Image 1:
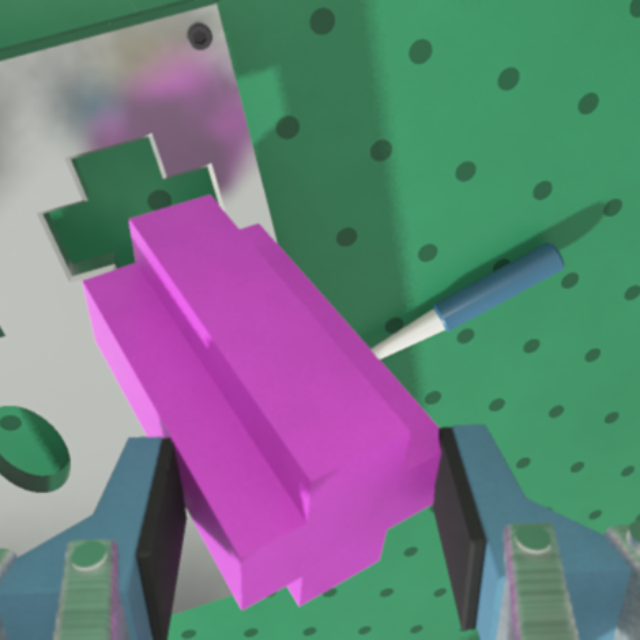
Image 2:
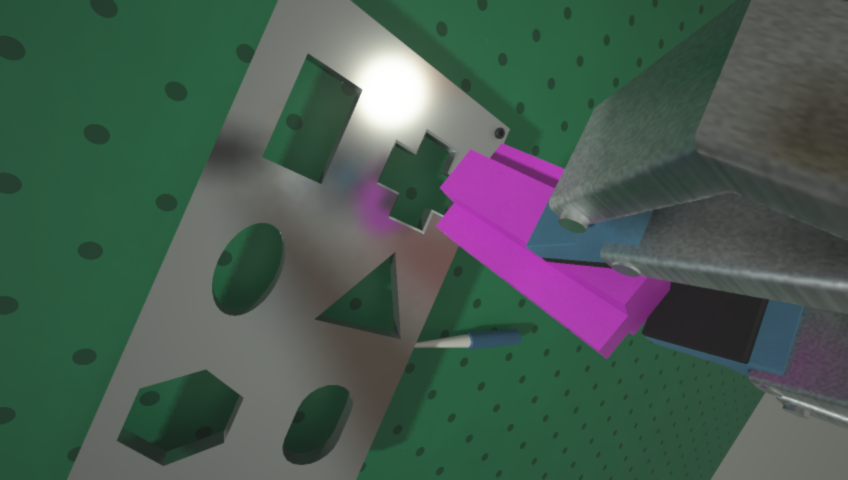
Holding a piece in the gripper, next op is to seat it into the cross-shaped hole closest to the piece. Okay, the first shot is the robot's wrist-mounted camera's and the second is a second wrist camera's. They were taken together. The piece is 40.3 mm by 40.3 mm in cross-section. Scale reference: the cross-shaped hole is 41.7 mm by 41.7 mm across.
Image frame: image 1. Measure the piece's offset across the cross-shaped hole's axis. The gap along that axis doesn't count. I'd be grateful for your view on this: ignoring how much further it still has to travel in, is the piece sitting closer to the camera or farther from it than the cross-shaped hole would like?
closer
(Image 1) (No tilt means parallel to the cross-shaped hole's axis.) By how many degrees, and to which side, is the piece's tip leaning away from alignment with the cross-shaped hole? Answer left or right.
18 degrees, left
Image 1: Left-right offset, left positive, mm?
-7.2 mm
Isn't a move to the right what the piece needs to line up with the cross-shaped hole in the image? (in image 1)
No
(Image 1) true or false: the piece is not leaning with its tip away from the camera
true
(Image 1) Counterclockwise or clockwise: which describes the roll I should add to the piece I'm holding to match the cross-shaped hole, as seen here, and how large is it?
Counterclockwise, 10°.
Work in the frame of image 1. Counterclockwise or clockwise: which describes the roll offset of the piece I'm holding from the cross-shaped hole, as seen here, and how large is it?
Clockwise, 10°.
